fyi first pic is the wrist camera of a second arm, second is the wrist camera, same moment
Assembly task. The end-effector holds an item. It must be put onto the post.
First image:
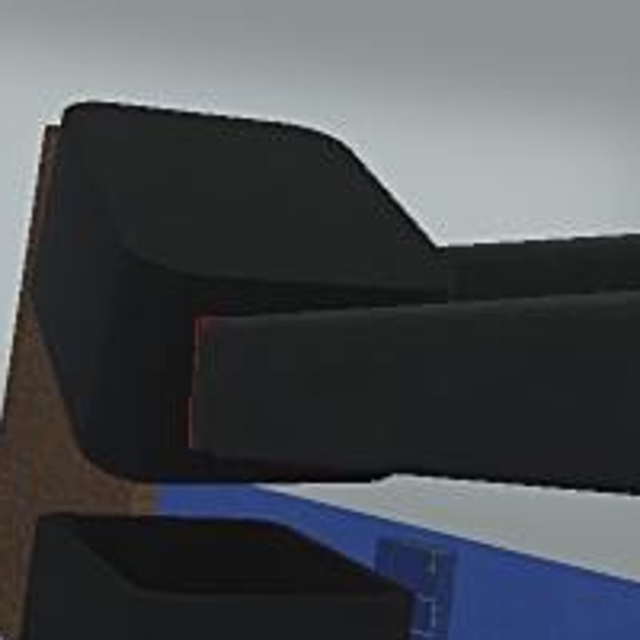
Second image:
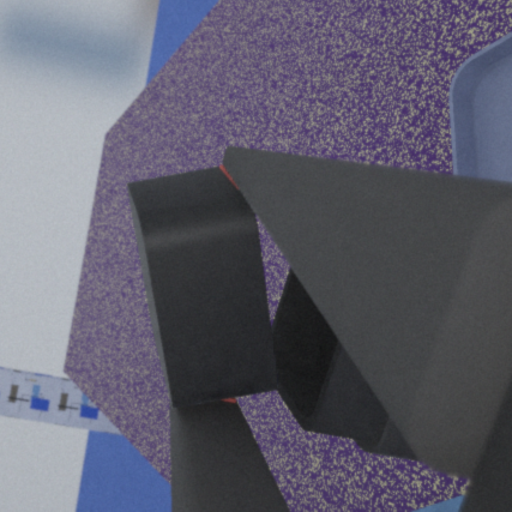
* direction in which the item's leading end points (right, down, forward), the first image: [-0.26, 0.92, 0.30]
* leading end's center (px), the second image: (244, 271)
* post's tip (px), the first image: (216, 553)
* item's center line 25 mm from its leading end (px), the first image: (247, 202)
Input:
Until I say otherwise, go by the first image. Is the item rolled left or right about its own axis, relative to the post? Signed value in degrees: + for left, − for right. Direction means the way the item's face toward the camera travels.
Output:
1
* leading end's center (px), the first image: (207, 370)
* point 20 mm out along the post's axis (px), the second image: (240, 310)
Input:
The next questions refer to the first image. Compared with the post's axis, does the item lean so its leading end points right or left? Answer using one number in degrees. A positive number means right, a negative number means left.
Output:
-5
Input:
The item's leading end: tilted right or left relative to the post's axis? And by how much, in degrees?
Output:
left, 5 deg
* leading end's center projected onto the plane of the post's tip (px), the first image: (185, 534)
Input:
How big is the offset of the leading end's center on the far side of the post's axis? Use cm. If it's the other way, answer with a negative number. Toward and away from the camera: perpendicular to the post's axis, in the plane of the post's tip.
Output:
1.05
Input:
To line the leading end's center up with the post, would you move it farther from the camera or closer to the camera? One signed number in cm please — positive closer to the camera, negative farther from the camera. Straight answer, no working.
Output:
1.05
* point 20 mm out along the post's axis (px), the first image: (238, 395)
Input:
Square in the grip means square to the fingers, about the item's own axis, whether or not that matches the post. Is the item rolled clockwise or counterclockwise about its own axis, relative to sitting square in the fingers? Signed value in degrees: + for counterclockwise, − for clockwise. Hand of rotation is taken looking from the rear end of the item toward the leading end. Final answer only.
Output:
0
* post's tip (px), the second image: (306, 323)
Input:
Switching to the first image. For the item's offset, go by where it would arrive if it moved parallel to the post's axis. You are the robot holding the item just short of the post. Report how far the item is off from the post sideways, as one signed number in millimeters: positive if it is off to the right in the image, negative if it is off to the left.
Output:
-4.4 mm
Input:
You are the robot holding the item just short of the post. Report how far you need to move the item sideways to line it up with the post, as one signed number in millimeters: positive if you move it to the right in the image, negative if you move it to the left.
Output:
+4.4 mm
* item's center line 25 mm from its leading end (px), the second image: (155, 287)
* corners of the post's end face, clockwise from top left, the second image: (304, 222), (368, 269), (309, 440), (259, 364)
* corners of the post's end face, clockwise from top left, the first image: (28, 511), (275, 518), (432, 601), (134, 601)
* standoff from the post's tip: 2.20 cm
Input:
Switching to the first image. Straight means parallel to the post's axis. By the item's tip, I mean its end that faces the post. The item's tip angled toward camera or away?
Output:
away
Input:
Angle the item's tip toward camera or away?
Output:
toward
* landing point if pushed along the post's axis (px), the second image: (318, 286)
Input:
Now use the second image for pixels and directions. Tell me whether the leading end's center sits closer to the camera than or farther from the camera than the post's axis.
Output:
closer
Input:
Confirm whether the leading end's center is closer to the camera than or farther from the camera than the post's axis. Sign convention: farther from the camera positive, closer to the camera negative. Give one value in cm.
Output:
-0.37
